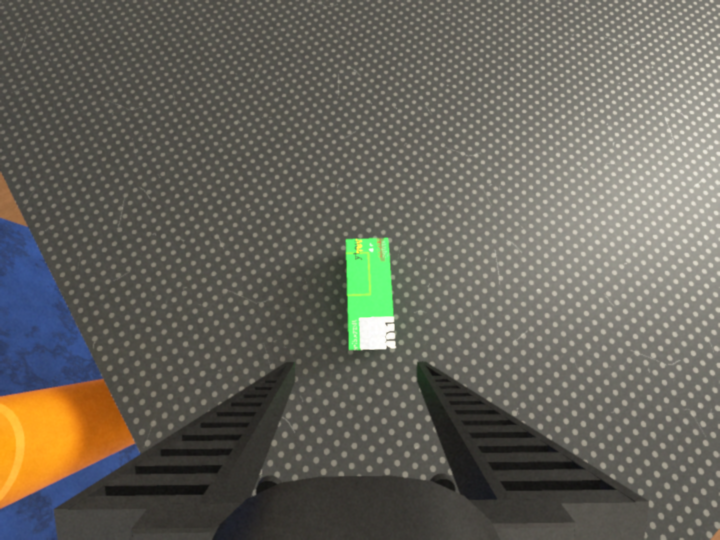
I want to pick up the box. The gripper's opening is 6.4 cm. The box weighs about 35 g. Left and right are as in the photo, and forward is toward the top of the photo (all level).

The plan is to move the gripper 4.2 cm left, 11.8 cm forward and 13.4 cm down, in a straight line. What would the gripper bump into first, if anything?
The box

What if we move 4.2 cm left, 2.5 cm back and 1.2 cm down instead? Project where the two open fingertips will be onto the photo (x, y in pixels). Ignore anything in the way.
[220, 416] and [338, 415]

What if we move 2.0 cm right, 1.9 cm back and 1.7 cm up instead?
[329, 422] and [471, 420]

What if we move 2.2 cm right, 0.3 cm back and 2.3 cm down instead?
[339, 372] and [444, 371]

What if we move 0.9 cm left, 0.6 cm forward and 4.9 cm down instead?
[297, 353] and [388, 353]

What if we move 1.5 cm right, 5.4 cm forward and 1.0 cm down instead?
[327, 275] and [432, 275]

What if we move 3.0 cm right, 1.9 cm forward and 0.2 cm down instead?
[352, 335] and [467, 334]

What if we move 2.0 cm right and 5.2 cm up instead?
[321, 391] and [509, 389]

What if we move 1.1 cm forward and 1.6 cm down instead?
[302, 347] and [409, 346]
